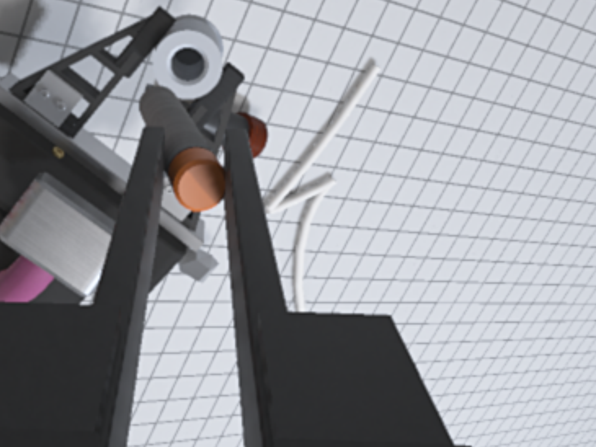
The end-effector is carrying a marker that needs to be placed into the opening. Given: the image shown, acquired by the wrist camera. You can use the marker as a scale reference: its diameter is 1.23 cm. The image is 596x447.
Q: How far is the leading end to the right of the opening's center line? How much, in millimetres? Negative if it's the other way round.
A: -13.2

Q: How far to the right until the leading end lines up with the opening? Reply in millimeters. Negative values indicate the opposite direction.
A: 13.2

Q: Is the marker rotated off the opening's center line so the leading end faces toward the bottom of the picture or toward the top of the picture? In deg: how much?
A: Up, 1 degree

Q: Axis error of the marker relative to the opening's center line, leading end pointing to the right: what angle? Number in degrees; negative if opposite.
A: -12

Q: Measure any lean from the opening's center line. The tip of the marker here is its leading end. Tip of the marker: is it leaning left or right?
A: Left.

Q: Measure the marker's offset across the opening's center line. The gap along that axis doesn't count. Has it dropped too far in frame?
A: Yes

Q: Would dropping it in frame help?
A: No
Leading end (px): x=147, y=85
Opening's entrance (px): x=187, y=65
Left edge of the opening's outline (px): x=170, y=64
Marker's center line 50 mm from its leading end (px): x=170, y=128

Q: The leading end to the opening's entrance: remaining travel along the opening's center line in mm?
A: Hard to tell from nearly end-on: about 6 to 33 mm. A look from the side would help.
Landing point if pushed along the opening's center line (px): x=152, y=71
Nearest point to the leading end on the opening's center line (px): x=186, y=78
